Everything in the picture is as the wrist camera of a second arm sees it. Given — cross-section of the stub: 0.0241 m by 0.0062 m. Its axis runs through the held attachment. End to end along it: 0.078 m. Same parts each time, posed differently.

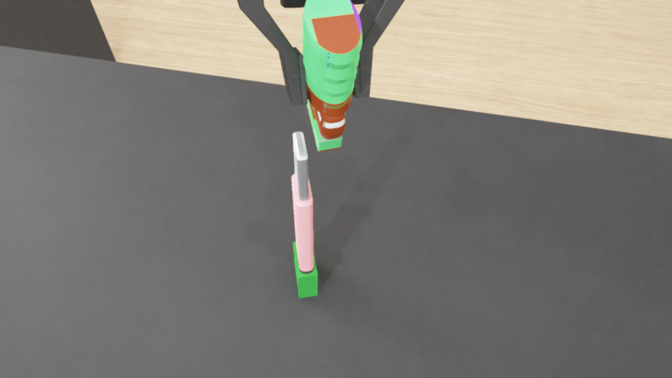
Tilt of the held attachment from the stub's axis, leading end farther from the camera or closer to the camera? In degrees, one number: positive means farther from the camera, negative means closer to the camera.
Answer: +19

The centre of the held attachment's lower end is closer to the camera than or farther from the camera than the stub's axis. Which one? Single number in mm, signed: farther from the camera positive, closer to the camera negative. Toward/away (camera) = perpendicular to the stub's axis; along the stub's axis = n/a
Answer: +2

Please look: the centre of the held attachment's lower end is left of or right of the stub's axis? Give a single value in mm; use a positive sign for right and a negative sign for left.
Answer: +13

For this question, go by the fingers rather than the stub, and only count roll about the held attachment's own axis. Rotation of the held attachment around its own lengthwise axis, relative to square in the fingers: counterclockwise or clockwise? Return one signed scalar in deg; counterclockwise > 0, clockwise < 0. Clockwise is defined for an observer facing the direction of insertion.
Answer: +2
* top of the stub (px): (300, 143)
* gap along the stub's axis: 11 mm

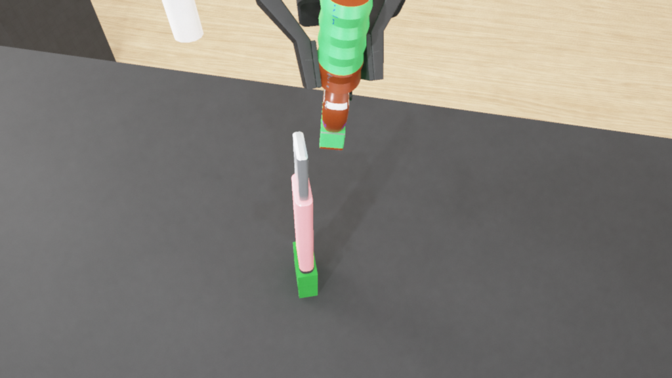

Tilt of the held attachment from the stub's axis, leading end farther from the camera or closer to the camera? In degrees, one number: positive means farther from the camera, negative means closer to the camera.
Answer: 0

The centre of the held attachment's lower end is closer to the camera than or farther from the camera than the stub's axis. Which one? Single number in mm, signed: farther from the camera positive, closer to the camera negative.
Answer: +2

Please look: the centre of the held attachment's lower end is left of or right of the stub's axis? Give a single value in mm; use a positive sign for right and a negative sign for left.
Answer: +18

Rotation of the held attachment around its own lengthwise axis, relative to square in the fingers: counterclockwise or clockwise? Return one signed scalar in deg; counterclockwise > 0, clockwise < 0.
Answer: -13
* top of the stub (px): (300, 143)
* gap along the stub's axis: 8 mm
